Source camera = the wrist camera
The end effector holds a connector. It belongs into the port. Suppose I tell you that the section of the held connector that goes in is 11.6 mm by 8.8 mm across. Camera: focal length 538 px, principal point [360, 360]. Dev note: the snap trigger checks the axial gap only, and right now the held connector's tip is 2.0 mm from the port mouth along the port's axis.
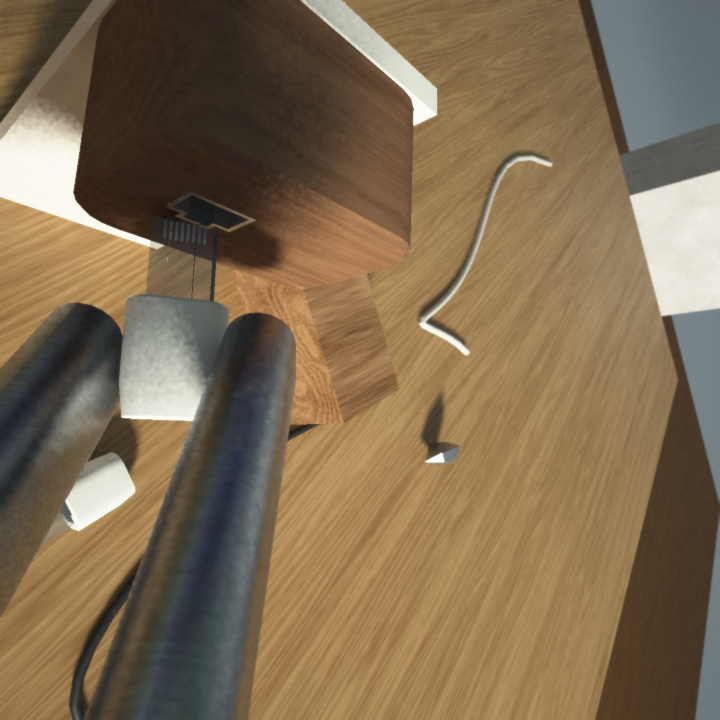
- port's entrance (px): [211, 213]
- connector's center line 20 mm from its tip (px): [177, 331]
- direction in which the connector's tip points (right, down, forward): [0.01, -0.99, 0.16]
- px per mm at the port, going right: 5.6
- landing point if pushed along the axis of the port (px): [185, 217]
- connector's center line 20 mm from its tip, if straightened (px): [173, 330]

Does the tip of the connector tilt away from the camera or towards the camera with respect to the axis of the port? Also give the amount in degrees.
1 deg towards

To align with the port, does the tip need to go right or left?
right

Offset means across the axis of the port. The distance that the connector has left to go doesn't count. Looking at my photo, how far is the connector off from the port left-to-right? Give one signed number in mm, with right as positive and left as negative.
-4.5 mm

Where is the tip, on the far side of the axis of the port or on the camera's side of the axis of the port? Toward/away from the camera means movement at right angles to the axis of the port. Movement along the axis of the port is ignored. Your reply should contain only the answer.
far side

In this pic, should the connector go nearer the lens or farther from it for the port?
Nearer

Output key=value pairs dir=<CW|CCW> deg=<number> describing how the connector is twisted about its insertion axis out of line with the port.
dir=CCW deg=25

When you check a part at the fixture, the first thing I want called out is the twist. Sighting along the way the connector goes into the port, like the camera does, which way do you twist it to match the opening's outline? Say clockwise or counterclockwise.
clockwise
